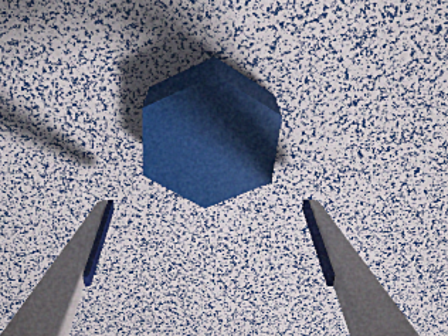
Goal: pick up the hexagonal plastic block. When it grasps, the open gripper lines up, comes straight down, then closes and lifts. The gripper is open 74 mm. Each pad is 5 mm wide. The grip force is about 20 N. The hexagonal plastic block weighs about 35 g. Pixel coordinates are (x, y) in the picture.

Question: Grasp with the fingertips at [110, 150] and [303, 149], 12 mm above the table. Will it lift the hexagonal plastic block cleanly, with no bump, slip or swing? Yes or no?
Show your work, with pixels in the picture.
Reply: Way in: clear.
The fingers overlap it by 7 mm from their tips.
Width at the pads: 48 mm
Once gripped, the pads press on it about 5° from head-on.
Weight: about 35 g
Center of mass: [209, 134], 6 mm horizontally from the middle of where it's gripped
The pads can hold that.
Answer: Yes
